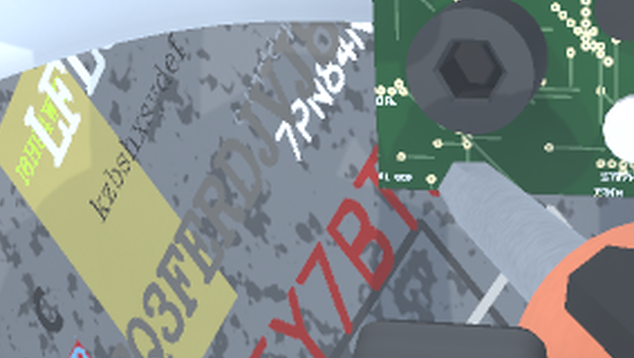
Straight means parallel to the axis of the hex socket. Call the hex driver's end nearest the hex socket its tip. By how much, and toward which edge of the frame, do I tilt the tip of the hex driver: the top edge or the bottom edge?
7.9° toward the top edge
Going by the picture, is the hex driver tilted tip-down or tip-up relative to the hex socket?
tip-down
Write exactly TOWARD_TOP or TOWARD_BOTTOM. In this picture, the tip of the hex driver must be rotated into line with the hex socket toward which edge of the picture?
TOWARD_TOP
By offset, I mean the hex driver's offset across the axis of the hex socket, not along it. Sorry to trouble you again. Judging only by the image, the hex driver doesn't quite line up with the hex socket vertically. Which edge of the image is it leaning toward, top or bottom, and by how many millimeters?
Bottom, 12 mm
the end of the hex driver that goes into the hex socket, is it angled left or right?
left
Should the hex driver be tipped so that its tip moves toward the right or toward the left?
Its tip should move toward the right.
